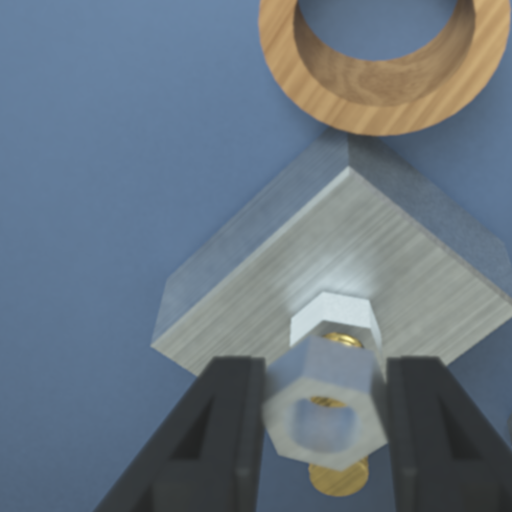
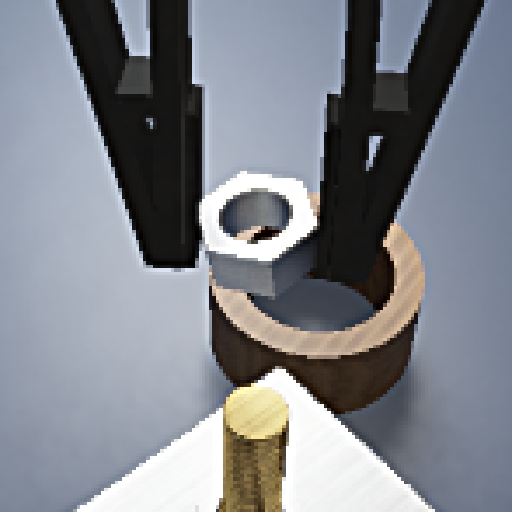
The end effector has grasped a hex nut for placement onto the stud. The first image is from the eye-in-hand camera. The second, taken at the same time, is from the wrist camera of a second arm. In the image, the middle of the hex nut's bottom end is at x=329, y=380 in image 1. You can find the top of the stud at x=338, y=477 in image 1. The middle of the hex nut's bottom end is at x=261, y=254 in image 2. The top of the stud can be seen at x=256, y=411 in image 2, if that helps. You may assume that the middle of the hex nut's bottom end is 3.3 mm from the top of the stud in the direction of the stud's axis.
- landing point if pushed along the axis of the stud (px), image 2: x=260, y=272
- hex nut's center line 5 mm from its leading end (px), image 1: x=324, y=412
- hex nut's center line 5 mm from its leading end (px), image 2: x=257, y=225
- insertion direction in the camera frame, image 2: [0.12, 0.61, 0.78]
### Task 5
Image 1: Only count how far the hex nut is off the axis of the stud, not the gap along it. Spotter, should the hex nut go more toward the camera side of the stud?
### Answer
No
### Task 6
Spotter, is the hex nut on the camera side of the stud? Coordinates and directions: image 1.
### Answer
Yes
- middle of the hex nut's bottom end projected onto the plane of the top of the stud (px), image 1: x=329, y=360
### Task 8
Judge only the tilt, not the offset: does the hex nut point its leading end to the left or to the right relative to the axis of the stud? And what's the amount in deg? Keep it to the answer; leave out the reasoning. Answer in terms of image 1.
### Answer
right, 7.2°
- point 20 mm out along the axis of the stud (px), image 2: x=262, y=296
